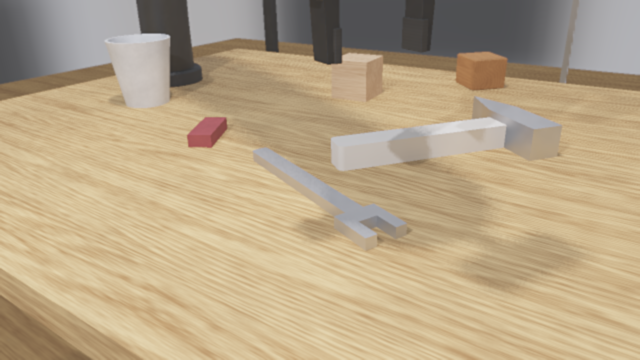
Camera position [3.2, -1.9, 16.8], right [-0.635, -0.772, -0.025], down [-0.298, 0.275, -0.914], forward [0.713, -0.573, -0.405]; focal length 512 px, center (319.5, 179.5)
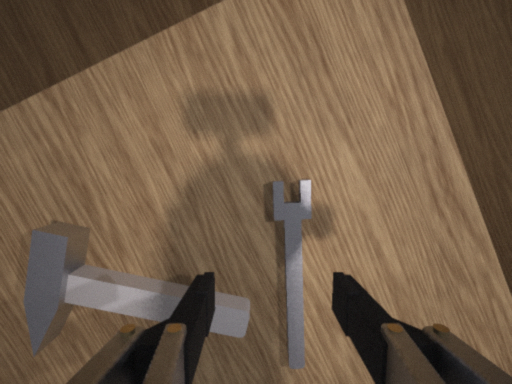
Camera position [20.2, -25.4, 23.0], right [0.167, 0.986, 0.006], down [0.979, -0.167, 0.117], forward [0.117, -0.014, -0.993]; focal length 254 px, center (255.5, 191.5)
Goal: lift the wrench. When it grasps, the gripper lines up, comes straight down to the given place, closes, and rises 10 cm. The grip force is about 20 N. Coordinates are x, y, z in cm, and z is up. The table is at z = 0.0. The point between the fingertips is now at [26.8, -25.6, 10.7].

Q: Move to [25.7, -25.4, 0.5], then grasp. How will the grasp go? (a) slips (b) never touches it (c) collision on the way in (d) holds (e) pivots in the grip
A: c

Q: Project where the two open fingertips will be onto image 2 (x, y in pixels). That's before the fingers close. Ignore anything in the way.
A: [231, 222] and [297, 222]

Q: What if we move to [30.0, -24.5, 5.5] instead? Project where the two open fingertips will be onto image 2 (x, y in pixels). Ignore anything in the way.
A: [248, 293] and [330, 293]

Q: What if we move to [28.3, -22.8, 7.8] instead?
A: [269, 282] and [364, 282]
